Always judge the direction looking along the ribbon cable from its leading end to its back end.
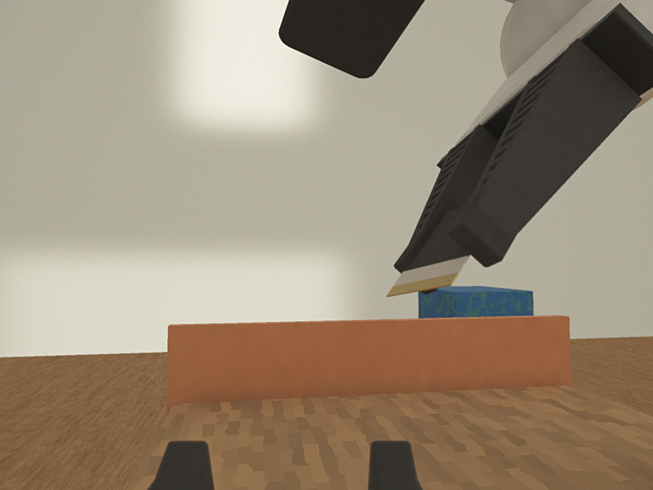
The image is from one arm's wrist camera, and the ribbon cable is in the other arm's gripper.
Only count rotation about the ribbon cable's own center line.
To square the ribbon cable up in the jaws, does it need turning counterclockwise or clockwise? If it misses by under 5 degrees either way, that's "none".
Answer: Counterclockwise

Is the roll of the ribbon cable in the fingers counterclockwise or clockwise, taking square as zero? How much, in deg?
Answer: Clockwise, 11 degrees

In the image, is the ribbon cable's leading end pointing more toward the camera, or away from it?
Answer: Toward
